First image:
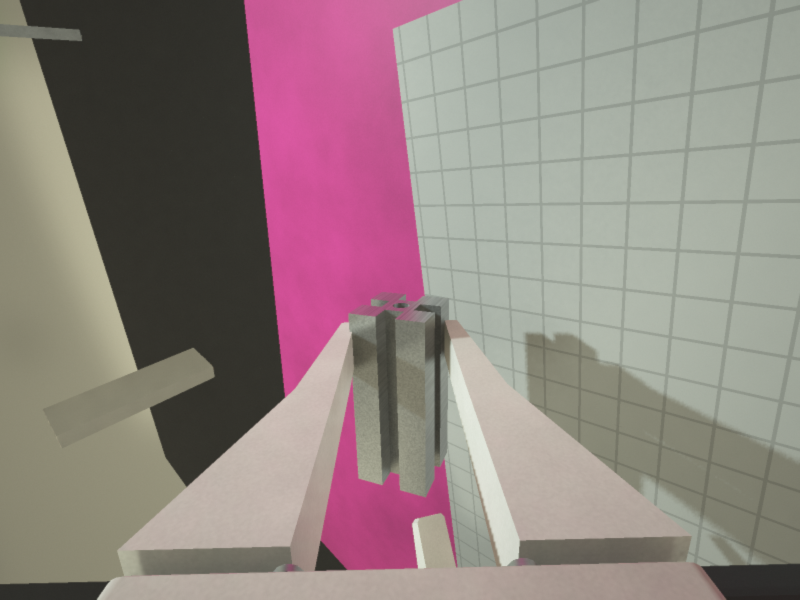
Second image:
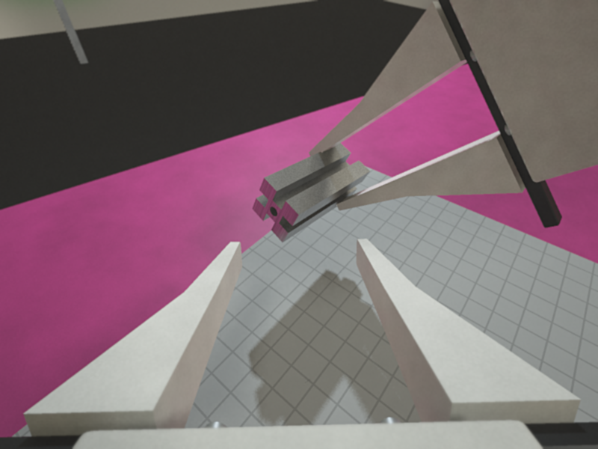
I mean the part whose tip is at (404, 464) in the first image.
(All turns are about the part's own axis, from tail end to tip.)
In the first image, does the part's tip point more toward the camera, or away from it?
Away
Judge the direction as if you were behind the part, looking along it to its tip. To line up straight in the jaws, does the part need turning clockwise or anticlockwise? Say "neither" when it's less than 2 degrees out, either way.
Anticlockwise
